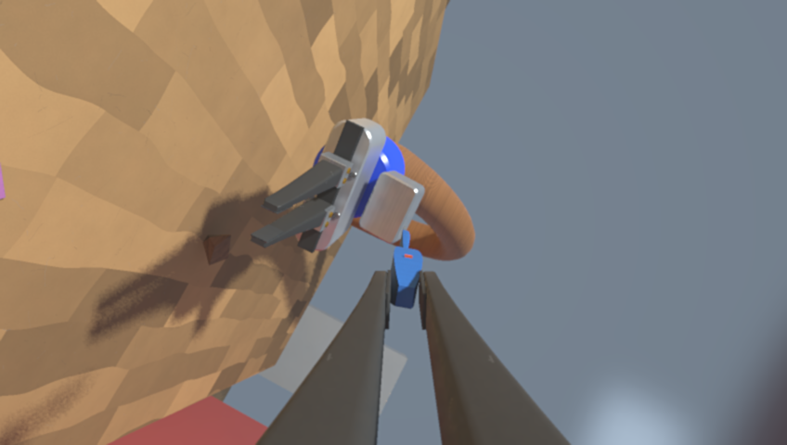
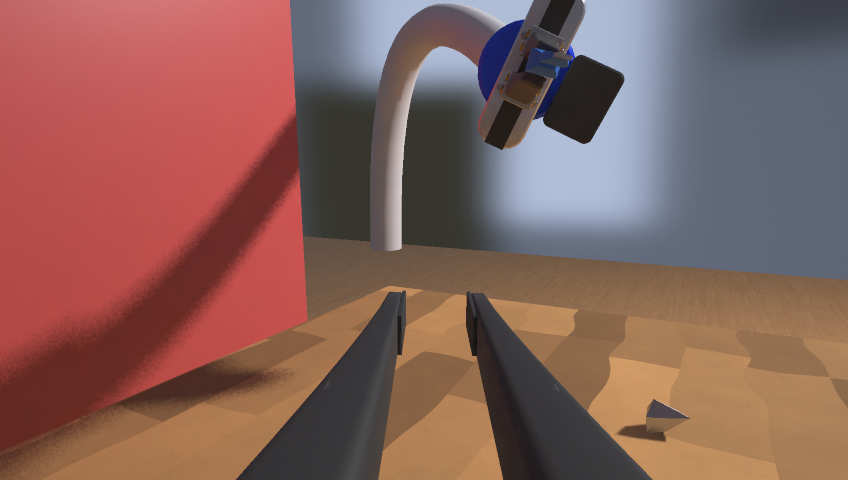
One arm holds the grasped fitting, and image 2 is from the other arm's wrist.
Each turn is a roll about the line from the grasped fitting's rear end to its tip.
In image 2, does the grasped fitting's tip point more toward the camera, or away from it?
toward
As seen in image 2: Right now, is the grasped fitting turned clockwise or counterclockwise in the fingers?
counterclockwise
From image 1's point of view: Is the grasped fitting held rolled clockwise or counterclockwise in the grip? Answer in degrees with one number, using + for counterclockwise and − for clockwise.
-10
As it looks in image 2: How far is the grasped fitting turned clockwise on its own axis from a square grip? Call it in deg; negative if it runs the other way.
-10
